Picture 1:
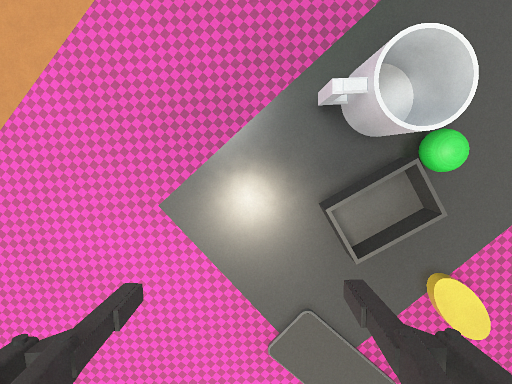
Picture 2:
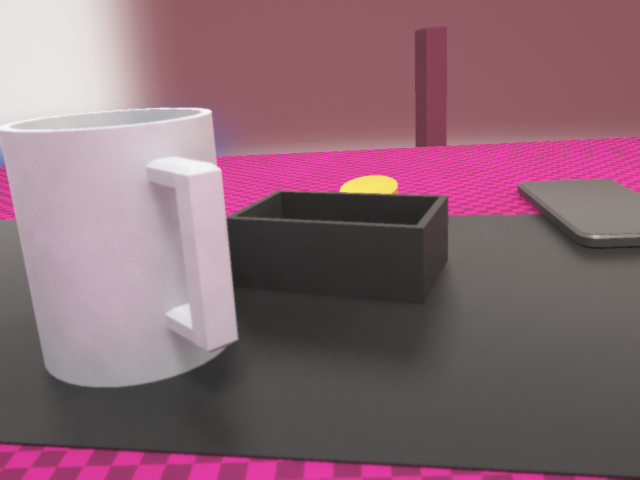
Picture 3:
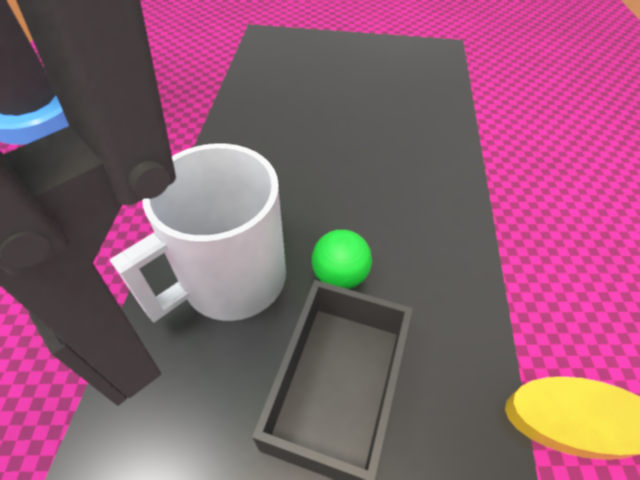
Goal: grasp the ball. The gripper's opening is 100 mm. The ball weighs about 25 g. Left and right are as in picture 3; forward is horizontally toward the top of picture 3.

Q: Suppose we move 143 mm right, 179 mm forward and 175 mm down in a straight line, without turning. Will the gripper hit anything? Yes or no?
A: Yes
